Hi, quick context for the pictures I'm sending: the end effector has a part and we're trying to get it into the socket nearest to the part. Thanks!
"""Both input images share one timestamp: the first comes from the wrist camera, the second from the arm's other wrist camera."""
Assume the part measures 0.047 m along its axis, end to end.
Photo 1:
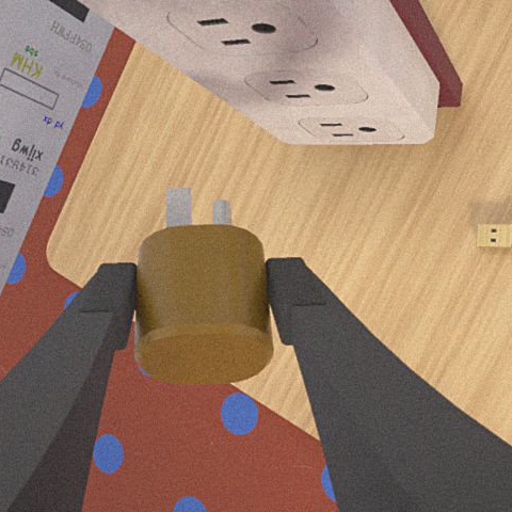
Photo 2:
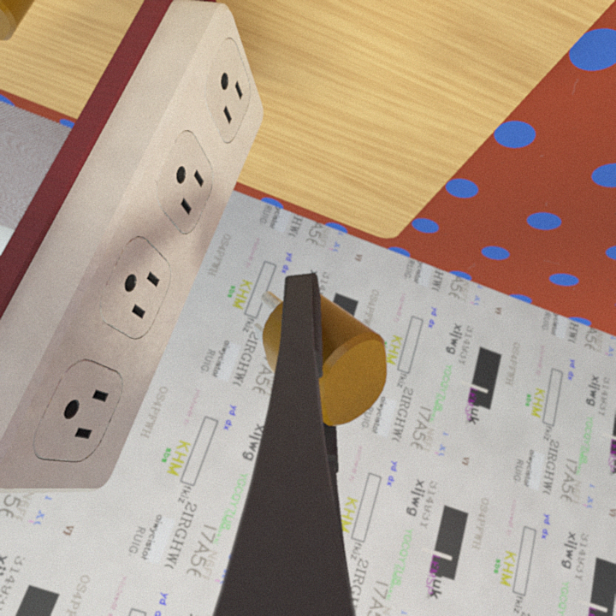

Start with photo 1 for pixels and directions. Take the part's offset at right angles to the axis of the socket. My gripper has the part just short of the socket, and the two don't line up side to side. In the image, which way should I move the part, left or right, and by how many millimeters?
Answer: Right, 5.0 mm
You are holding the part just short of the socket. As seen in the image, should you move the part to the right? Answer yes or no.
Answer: Yes
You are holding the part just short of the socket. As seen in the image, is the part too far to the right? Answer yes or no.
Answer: No
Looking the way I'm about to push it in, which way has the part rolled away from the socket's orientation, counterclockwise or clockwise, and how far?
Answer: Clockwise, 27°.
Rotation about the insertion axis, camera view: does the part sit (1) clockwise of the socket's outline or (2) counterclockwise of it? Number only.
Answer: 1
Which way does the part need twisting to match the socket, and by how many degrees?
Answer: Counterclockwise, 27°
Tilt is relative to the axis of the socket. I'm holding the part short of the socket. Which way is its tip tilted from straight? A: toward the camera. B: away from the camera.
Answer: B
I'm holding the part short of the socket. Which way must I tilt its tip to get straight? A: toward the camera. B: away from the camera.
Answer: A
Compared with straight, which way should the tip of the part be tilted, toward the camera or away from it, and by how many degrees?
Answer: Toward the camera, 34°
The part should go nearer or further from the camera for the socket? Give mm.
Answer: Nearer, 12.0 mm.
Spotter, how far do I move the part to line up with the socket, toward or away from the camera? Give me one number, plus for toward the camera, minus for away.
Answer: +12.0 mm
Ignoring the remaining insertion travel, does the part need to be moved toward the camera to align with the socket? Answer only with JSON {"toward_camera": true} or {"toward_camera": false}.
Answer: {"toward_camera": true}
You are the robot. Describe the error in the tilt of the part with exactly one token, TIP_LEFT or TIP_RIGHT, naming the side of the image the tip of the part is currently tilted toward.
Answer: TIP_LEFT
